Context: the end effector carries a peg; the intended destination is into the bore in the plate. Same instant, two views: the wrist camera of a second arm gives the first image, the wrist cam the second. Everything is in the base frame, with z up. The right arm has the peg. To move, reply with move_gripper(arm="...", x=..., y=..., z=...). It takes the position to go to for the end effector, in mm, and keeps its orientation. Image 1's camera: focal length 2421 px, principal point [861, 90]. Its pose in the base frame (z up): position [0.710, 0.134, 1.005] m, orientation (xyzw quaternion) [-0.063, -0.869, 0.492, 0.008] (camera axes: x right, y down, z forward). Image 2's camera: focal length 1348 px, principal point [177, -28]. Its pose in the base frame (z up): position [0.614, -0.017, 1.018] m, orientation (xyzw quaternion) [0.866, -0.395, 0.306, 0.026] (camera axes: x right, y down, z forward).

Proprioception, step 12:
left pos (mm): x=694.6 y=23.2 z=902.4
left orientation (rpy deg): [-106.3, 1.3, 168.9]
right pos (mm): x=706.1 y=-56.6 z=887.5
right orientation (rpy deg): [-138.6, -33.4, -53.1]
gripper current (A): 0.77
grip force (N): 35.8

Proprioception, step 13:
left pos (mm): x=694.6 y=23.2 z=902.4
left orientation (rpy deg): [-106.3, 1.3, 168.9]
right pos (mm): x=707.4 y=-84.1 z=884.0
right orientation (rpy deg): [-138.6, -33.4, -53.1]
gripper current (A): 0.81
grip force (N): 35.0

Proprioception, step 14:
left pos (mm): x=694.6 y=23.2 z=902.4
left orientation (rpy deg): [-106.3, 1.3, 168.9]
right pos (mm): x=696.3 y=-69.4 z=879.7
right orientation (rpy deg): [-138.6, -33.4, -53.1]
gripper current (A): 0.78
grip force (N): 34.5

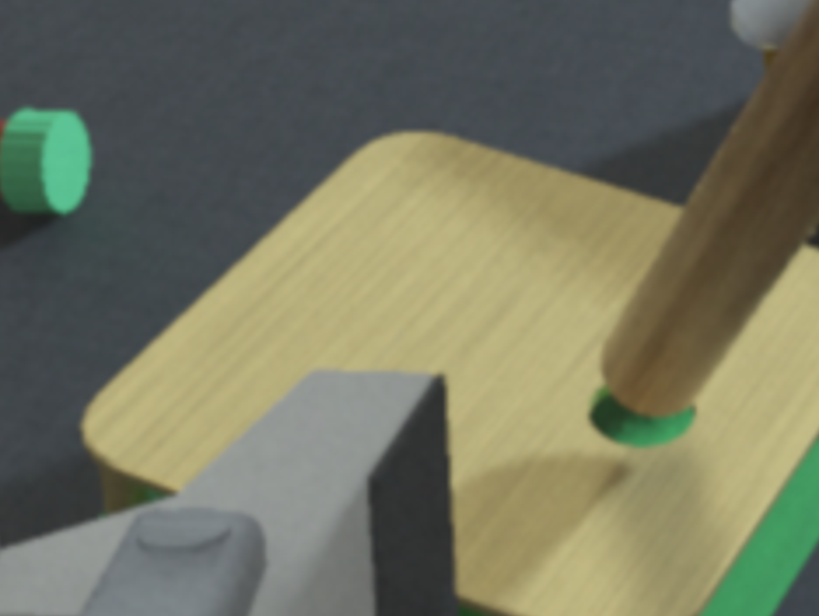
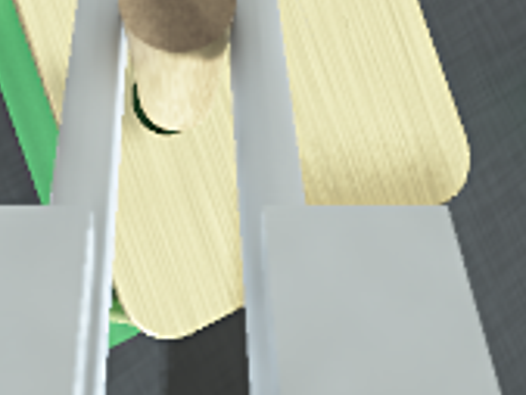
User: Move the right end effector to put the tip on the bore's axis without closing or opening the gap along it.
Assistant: move_gripper(arm="right", x=697.4, y=-70.9, z=879.9)
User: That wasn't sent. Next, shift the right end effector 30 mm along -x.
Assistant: move_gripper(arm="right", x=666.3, y=-69.4, z=879.7)
